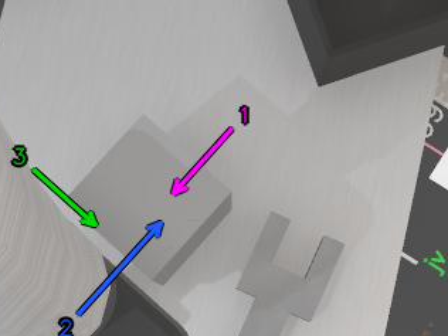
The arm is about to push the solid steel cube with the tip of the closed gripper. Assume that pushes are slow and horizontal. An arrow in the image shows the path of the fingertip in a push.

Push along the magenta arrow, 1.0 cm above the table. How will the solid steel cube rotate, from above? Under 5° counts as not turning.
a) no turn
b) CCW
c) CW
a
